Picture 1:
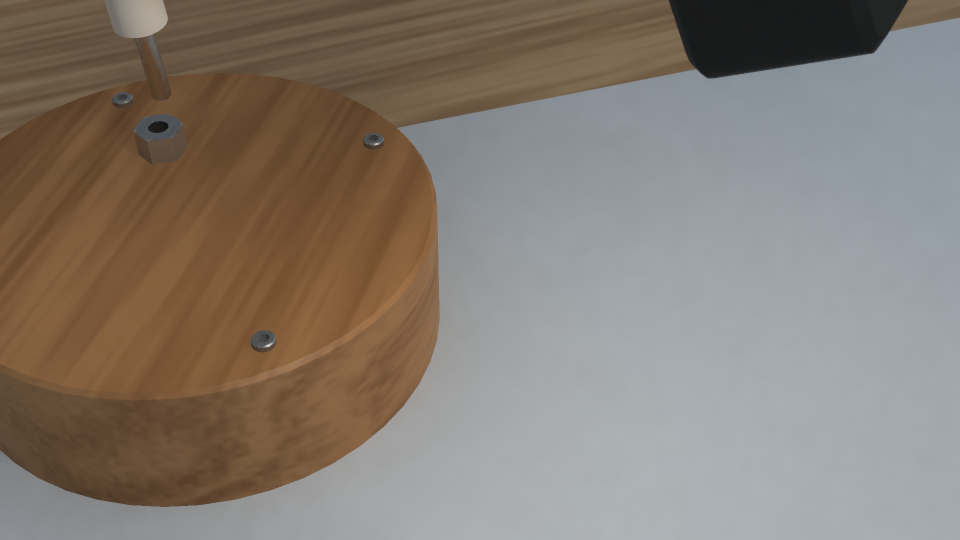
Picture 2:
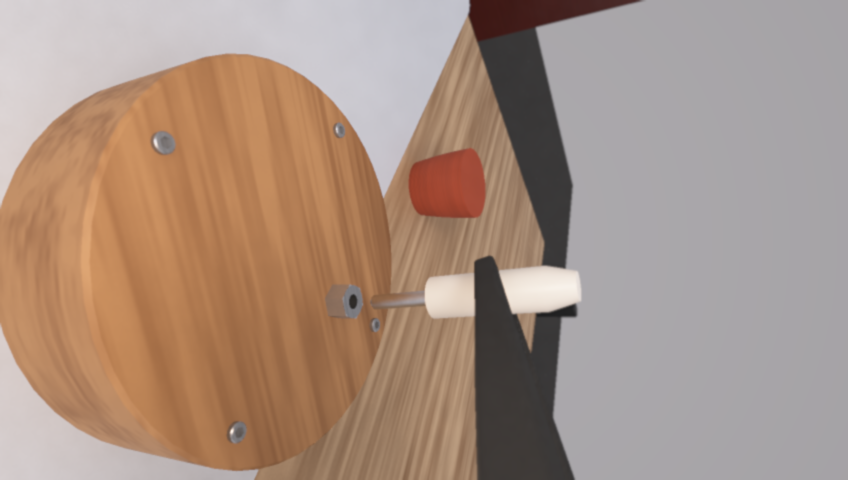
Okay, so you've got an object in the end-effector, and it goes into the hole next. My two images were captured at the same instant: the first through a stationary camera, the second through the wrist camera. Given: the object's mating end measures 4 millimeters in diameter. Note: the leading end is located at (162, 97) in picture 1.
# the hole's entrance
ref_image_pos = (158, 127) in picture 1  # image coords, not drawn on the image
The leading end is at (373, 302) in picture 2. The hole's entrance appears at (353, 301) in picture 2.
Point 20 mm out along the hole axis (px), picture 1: (141, 45)
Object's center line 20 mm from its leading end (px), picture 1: (137, 13)
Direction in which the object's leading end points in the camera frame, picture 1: [0.06, 0.71, 0.70]
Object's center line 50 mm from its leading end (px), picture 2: (560, 287)
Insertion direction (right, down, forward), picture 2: [-0.89, 0.05, 0.44]
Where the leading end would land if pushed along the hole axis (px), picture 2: (346, 302)
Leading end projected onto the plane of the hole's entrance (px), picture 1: (169, 132)

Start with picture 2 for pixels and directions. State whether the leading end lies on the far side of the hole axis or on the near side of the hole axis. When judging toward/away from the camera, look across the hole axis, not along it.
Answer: Near side

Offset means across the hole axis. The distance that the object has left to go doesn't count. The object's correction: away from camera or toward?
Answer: Away from the camera.

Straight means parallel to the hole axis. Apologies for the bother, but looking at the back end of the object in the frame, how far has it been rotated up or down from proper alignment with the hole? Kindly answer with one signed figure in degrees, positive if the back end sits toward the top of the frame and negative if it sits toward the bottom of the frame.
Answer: +4°

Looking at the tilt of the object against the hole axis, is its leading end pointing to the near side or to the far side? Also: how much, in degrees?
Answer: Near side, 1°

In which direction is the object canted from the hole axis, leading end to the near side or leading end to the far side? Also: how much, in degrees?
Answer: Near side, 1°
